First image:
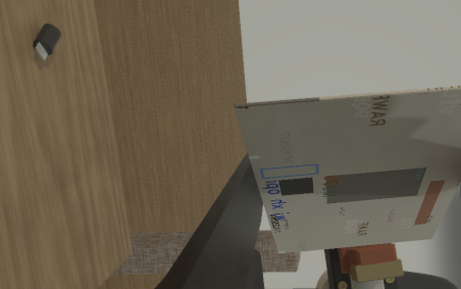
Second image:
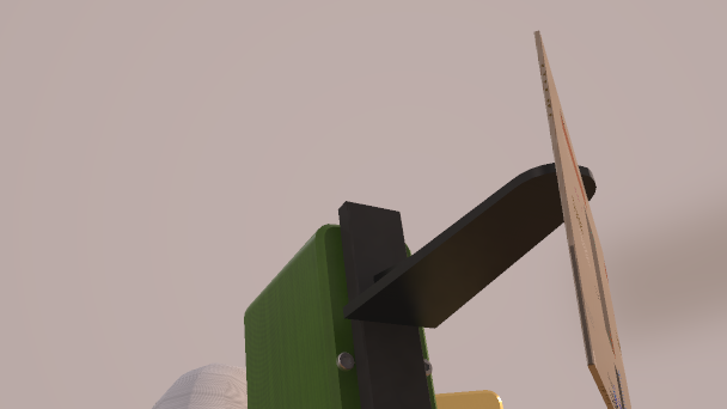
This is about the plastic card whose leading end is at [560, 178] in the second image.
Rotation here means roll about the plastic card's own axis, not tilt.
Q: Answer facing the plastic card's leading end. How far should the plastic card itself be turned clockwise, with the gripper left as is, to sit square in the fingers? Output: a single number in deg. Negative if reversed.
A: -6
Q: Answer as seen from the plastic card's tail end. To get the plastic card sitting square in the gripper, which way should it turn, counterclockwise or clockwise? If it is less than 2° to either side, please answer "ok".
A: clockwise
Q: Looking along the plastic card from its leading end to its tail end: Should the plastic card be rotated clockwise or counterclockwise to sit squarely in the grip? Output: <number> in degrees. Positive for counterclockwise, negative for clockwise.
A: 6
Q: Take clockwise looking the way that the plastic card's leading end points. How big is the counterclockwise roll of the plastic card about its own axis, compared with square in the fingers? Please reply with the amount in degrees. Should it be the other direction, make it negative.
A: 6
